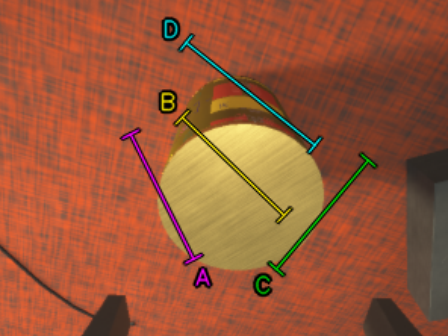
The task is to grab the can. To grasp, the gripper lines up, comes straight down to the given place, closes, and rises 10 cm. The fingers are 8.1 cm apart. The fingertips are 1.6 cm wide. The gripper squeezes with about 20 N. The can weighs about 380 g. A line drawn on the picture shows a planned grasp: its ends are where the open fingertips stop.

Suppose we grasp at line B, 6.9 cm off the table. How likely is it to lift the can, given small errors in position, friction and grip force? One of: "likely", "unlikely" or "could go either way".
likely
